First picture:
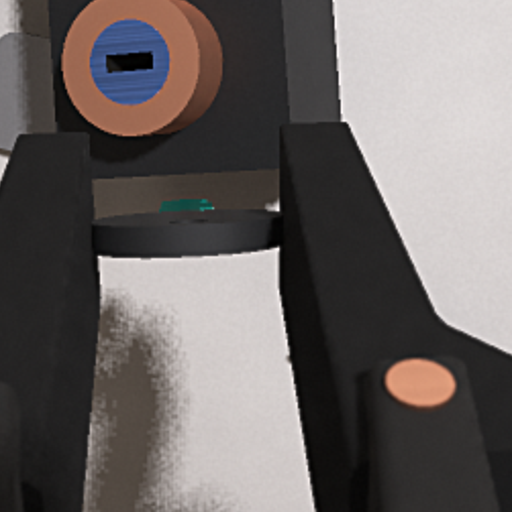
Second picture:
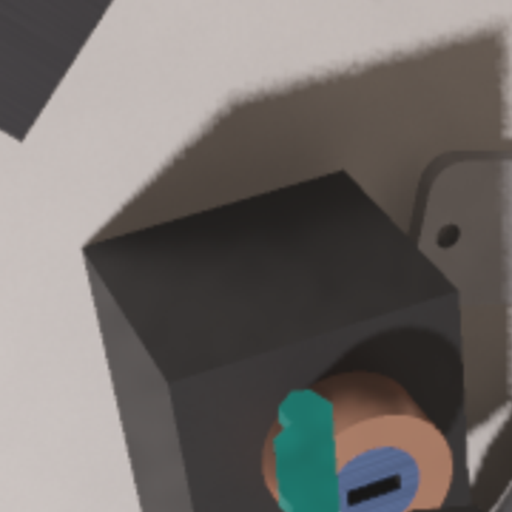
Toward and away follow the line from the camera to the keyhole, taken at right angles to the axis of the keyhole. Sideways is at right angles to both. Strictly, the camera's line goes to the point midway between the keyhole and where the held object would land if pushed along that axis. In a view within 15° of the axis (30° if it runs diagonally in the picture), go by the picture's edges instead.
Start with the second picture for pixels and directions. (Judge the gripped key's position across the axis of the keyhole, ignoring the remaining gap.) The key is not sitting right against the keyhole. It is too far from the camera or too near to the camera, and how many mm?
Too near to the camera, by 24 mm.

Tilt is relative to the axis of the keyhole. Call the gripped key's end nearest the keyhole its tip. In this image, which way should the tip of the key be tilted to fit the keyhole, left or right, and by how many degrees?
Left, 19 degrees
